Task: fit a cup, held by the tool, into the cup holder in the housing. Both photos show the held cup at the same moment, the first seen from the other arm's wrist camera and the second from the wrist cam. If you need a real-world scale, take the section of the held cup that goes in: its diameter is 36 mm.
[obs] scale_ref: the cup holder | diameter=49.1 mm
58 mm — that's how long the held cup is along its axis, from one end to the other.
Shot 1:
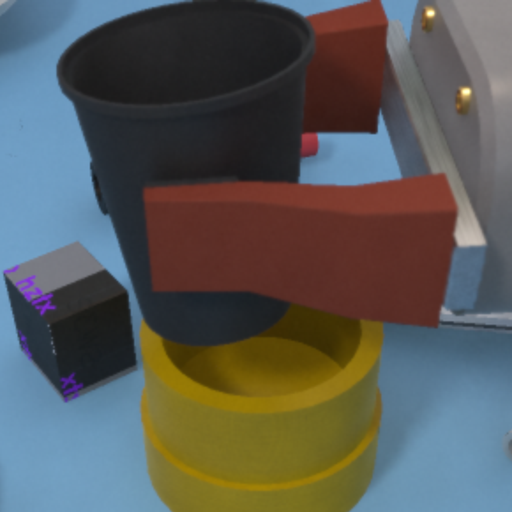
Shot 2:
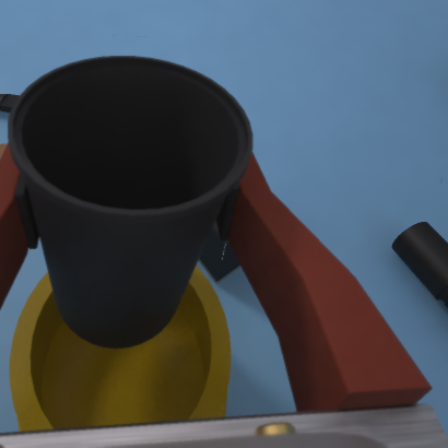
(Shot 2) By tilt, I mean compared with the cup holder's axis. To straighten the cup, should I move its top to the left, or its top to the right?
Top to the left

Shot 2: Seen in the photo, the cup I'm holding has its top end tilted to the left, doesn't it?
No

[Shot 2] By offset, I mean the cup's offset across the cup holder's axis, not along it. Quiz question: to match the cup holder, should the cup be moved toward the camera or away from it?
Toward it

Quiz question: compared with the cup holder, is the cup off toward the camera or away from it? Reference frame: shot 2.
Away from it

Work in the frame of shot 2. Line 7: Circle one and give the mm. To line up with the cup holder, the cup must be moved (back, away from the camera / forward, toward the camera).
Forward, toward the camera, 11 mm

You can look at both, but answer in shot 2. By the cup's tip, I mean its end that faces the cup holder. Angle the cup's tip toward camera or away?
away

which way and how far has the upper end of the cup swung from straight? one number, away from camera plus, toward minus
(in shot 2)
+4°

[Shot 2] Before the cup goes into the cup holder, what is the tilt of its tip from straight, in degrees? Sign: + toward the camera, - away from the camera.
+4°
